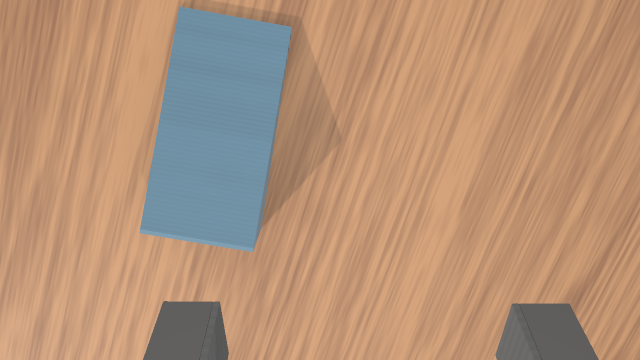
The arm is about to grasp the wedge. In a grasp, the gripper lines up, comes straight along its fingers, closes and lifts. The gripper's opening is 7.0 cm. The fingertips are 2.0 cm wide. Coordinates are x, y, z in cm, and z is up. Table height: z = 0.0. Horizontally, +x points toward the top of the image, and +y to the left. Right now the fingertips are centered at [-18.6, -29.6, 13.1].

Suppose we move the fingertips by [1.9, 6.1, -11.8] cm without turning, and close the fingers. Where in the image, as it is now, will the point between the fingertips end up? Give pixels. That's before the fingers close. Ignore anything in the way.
[216, 157]

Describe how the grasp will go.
It's held firmly, and lifts cleanly.

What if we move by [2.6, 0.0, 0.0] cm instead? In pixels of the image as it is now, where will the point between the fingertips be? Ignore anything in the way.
[365, 232]

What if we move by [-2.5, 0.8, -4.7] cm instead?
[330, 319]

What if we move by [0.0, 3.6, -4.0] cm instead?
[244, 262]
